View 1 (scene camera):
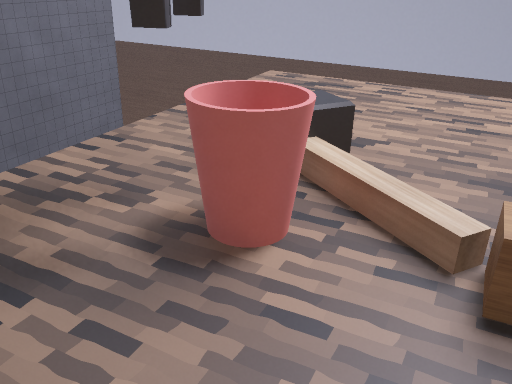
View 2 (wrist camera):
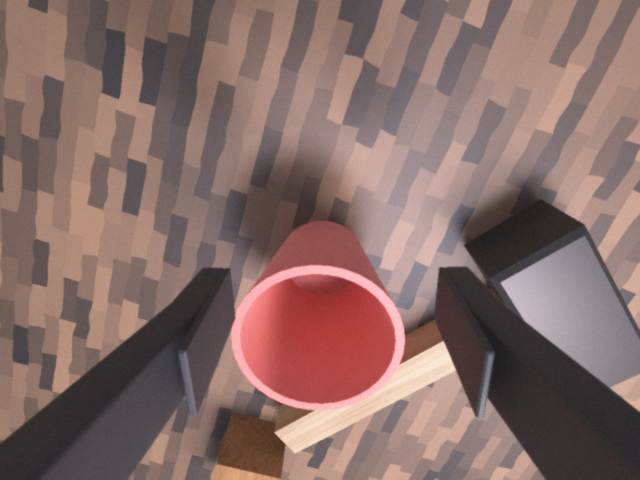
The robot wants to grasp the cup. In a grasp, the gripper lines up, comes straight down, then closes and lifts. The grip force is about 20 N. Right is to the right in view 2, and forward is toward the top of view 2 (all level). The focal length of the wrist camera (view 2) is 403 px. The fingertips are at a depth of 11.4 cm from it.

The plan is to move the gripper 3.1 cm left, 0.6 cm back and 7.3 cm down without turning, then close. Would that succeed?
No.

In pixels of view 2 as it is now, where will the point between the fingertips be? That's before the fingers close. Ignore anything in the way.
(266, 225)

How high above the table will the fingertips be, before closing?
4.2 cm
